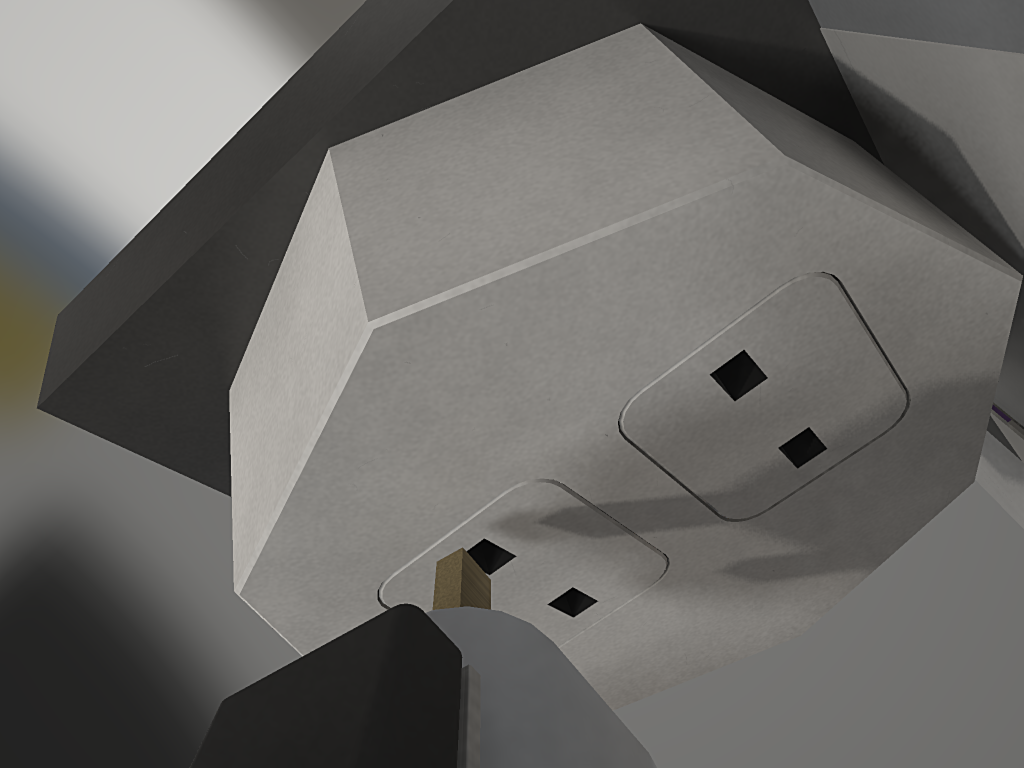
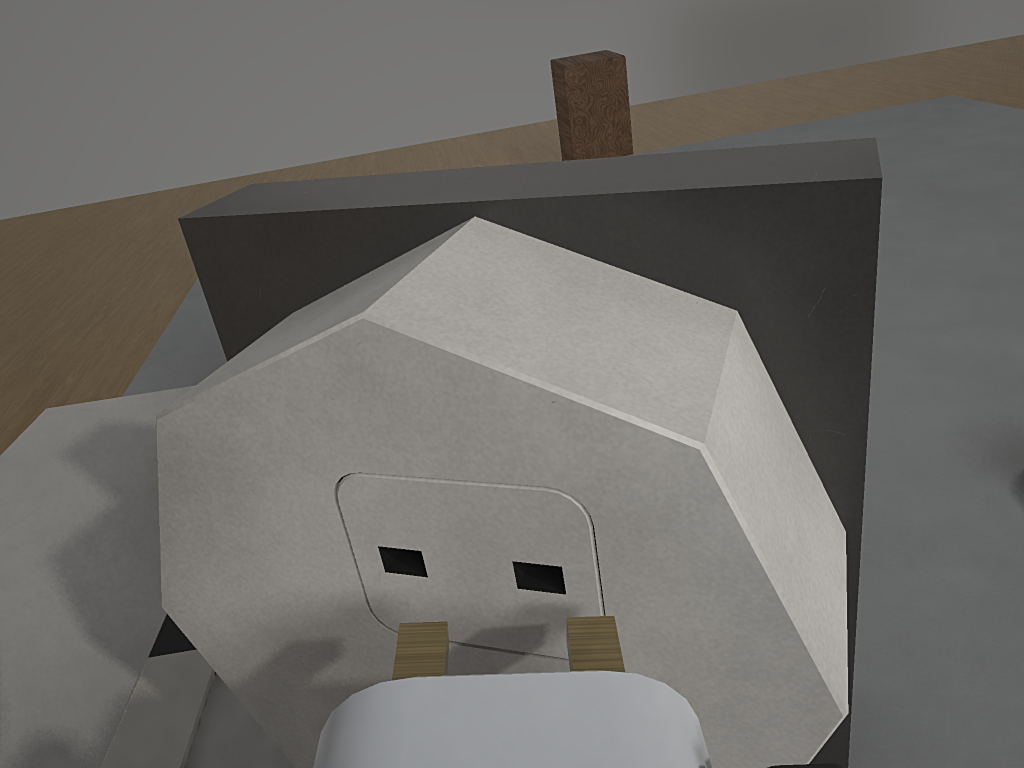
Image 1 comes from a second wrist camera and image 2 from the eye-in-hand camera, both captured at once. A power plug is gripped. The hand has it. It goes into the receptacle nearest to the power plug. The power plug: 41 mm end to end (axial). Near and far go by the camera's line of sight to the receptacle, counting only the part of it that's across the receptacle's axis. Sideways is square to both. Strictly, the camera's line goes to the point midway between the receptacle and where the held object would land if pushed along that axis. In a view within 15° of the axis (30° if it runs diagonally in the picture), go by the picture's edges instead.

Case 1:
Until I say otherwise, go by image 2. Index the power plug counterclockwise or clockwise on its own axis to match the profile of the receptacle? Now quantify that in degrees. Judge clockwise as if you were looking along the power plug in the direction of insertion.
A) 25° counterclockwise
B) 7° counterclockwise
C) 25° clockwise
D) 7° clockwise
B
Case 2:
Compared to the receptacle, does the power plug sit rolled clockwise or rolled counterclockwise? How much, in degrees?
clockwise, 7°
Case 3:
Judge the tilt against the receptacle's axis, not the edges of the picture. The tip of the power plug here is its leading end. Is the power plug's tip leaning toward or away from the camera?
It's leaning away from the camera.
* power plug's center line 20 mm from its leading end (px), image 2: (511, 756)
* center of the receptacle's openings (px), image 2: (468, 569)
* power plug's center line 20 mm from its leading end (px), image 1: (516, 750)
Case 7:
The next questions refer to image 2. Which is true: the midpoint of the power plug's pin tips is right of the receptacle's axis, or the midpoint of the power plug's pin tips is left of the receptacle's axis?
right
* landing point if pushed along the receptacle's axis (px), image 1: (492, 560)
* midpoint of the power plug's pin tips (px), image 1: (511, 622)
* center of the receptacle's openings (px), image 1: (532, 581)
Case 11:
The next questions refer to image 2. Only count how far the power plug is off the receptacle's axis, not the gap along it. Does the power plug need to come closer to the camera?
No.
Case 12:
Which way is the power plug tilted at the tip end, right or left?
Left
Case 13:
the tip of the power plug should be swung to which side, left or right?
right
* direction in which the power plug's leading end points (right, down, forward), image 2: [-0.03, -0.45, 0.89]
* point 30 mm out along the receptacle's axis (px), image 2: (374, 738)
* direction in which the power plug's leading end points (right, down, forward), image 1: [-0.03, -0.45, 0.89]
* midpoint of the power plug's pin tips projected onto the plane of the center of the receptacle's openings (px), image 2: (530, 576)
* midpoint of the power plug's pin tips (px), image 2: (507, 628)
